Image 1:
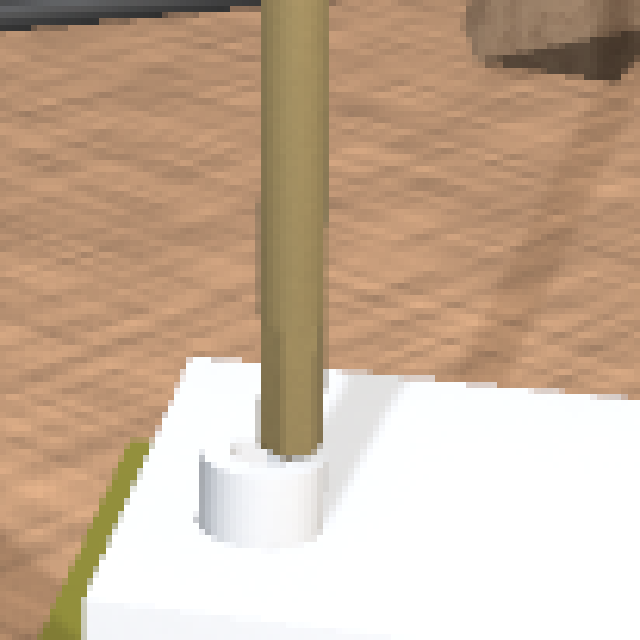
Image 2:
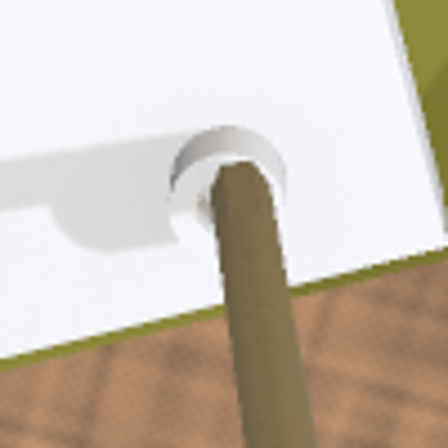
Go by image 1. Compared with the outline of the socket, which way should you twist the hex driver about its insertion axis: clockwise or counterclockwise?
Twist it counterclockwise.

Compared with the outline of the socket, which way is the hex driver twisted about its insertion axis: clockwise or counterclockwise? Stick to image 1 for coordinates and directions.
It's twisted clockwise.

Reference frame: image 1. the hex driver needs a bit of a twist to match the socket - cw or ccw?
ccw

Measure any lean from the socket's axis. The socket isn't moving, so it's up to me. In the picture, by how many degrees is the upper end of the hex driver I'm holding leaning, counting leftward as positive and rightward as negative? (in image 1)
2°

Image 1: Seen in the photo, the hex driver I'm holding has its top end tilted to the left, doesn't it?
Yes

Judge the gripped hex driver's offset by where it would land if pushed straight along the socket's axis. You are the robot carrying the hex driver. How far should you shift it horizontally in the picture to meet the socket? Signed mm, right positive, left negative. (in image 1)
-1.9 mm

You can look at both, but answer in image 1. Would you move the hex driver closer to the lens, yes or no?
No

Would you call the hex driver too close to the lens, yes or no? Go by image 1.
Yes

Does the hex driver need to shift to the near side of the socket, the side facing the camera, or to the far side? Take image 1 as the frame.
far

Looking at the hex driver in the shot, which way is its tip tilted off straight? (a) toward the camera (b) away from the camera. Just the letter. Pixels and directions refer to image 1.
b

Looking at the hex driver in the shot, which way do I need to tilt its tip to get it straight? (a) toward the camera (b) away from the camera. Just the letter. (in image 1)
a

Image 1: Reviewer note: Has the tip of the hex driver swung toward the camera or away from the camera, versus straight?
The tip has swung 5° away from the camera.
